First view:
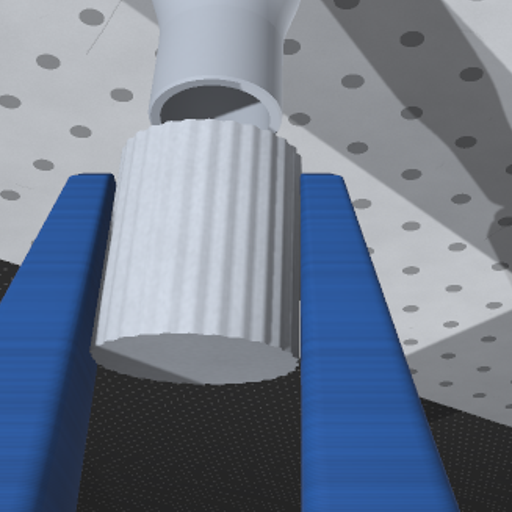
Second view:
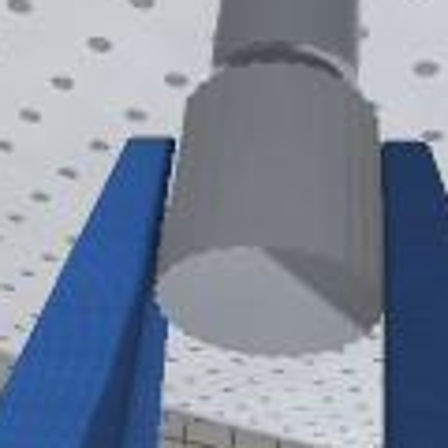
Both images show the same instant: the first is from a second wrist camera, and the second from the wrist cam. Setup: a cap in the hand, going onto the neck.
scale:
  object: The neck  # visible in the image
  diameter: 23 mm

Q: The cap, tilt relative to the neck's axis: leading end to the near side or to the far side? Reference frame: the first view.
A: Near side
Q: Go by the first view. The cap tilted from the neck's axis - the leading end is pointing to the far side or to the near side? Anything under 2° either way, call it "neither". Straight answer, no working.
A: Near side
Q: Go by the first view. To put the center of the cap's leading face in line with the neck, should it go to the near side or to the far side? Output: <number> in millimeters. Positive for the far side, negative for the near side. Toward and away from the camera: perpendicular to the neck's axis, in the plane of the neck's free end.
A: 0.0
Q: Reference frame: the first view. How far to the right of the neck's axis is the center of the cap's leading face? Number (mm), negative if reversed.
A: 0.1
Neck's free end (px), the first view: [215, 119]
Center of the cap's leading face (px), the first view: [212, 160]
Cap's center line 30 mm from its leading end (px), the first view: [195, 360]
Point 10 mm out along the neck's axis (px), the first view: [211, 170]
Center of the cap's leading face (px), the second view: [279, 130]
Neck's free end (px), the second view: [283, 85]
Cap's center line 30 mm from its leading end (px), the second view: [268, 306]
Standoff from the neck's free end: 8.2 mm
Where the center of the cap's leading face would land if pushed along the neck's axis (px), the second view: [283, 85]
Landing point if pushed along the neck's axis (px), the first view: [215, 119]
